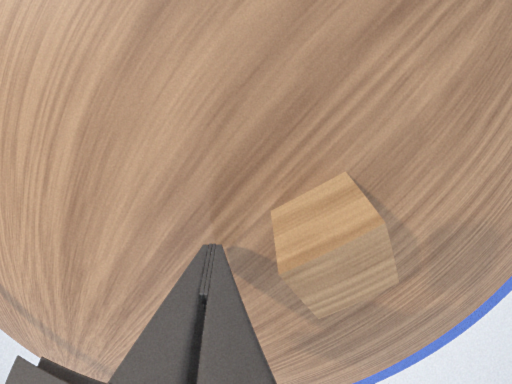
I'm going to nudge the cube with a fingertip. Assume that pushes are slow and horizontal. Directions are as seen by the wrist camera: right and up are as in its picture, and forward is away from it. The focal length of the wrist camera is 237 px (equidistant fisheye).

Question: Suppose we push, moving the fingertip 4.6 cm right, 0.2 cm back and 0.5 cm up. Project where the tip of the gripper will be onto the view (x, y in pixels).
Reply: [305, 247]

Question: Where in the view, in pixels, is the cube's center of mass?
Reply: [334, 246]

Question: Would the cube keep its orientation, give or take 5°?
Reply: No.

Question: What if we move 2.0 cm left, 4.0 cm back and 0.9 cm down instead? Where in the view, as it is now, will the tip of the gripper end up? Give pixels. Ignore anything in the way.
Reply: [147, 303]

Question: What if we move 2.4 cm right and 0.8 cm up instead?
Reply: [262, 241]
